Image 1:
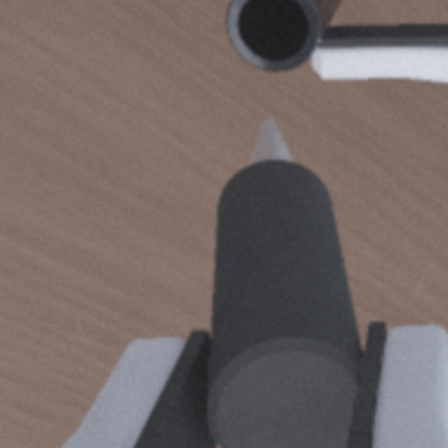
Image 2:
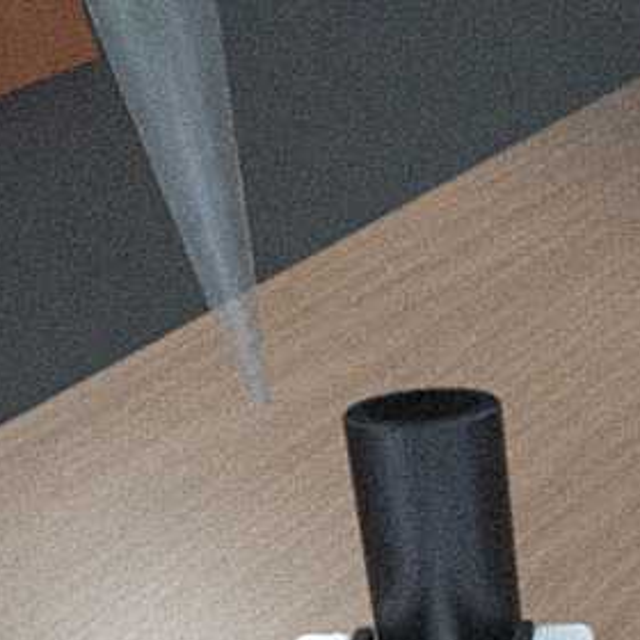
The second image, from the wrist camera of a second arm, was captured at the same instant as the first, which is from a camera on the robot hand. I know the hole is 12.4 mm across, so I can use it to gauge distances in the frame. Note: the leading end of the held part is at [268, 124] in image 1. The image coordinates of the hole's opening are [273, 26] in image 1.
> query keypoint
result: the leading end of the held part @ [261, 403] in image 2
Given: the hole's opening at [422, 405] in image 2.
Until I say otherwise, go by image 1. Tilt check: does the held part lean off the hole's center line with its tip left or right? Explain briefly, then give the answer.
Tip at [268, 124]
50 mm back along its center line: [277, 234]
If it were straight, that would be at [207, 235]
The difference has a component of 68.9 px right
At about 7.35 px/mm, that's 68.9 / 7.35 = 9.4 mm
Its back end leans asin(9.4 / 50) = 11° that way, so its tip points left
Answer: left
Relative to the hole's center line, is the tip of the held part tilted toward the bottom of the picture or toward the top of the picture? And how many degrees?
0°
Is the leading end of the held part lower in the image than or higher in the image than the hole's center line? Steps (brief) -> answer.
Tip at [268, 124], hole at [273, 26]
Gap along the axis ≈ 0.4 mm
Pushed straight in, it lands at [269, 123]
Its miss has a component of 97.1 px toward the bottom of the picture
Scale that way ≈ 5.53 px/mm
Offset = 97.1 / 5.53 = 17.6 mm
Answer: lower
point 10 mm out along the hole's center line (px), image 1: [263, 40]
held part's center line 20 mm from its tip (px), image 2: [209, 213]
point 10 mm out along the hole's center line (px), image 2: [410, 308]
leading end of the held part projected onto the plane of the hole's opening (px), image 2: [261, 407]
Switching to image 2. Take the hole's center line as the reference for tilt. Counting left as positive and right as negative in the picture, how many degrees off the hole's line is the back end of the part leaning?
3°
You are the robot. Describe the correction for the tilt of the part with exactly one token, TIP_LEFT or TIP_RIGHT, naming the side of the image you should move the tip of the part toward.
TIP_LEFT
